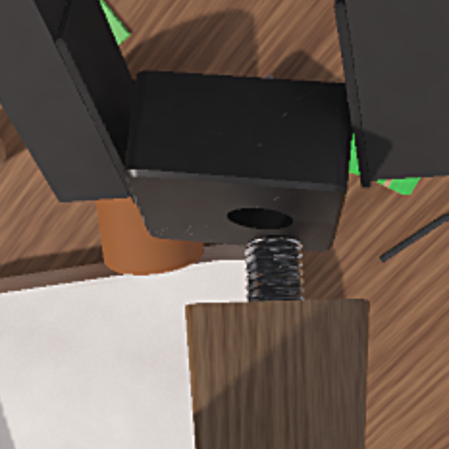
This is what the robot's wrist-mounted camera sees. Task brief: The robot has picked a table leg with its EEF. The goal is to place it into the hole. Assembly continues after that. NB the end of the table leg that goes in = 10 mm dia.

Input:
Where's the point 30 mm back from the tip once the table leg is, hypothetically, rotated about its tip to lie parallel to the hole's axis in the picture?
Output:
(255,417)

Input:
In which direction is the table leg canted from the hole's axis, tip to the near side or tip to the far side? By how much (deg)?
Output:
far side, 4.2 degrees

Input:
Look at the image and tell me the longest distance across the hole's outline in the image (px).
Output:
67 px

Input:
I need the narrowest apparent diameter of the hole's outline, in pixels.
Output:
21 px

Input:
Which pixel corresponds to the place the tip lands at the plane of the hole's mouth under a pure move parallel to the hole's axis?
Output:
(274,237)

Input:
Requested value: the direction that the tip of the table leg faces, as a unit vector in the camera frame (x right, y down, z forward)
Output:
[0.00, -0.98, 0.20]

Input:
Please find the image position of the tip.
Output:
(273,244)

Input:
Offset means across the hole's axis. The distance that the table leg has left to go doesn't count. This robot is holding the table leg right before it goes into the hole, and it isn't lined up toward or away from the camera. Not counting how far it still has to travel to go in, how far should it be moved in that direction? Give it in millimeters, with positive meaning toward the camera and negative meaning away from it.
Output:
+9.4 mm

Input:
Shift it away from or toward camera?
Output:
Toward

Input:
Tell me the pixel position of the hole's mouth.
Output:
(259,219)

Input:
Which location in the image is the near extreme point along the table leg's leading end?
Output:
(274,234)
